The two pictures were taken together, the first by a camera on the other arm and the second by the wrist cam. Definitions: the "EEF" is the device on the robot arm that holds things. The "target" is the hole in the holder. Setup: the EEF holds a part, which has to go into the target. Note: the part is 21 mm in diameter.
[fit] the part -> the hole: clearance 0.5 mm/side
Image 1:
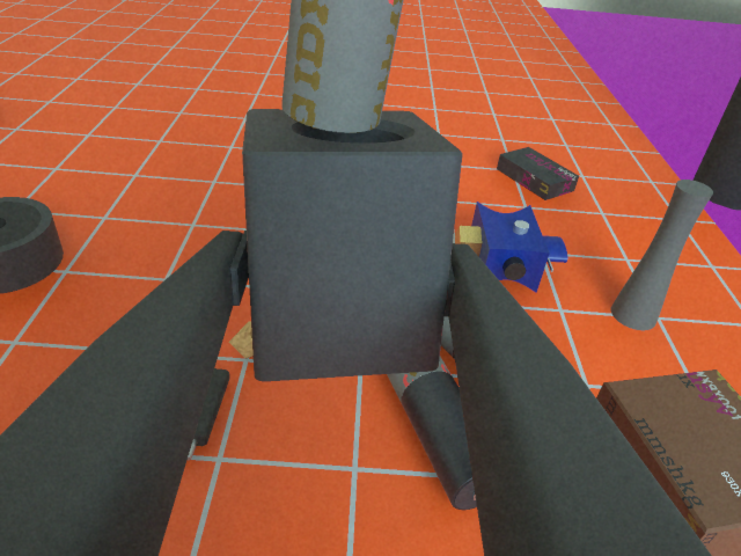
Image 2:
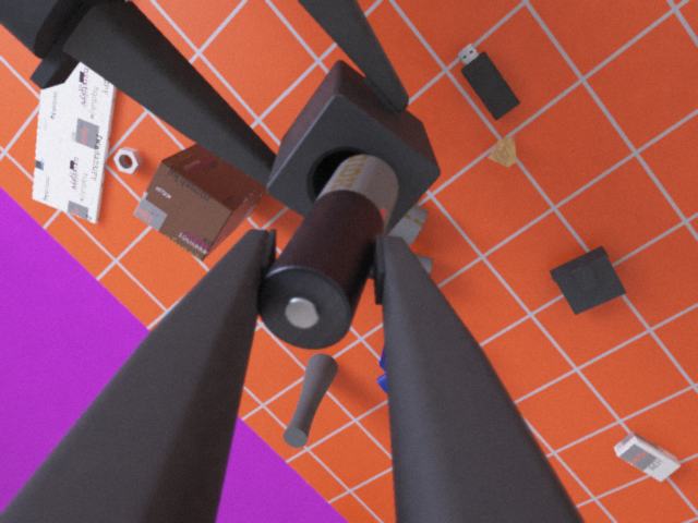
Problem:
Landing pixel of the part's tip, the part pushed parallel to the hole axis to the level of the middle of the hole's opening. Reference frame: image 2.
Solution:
x=365, y=183
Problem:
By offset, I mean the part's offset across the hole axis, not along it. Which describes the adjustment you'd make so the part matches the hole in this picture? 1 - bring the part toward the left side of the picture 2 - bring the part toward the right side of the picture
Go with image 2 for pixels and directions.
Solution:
1
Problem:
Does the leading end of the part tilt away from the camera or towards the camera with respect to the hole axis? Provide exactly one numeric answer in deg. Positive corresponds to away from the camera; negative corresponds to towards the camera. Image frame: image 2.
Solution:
2
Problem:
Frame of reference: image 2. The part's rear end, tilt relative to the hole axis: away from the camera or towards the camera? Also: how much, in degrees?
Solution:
towards, 2°
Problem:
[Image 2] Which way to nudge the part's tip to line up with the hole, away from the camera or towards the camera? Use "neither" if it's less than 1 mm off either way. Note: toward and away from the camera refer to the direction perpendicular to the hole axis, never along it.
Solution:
neither
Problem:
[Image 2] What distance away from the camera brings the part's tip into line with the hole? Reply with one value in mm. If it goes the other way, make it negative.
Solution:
0.4
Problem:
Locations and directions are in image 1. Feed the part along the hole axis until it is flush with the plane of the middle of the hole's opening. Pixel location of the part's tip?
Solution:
x=331, y=124
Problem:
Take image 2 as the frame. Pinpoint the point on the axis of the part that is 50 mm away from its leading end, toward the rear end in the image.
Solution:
x=326, y=263
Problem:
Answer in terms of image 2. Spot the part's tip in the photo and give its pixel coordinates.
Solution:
x=365, y=186
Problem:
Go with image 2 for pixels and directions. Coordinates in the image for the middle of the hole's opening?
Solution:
x=346, y=185
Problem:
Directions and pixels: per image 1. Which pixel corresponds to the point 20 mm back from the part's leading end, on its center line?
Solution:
x=345, y=13
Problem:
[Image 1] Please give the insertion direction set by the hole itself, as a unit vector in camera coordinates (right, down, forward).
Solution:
[-0.04, 0.90, 0.44]
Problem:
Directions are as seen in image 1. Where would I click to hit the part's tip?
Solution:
x=331, y=113
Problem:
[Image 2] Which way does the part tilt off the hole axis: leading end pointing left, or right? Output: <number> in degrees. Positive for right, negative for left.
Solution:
12
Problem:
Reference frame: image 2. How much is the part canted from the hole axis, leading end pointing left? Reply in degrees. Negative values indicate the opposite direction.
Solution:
-12
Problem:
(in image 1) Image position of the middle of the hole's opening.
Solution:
x=353, y=128
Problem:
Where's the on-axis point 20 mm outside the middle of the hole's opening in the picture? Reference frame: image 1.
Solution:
x=356, y=23
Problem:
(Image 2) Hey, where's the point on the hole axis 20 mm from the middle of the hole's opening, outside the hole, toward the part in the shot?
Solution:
x=346, y=213
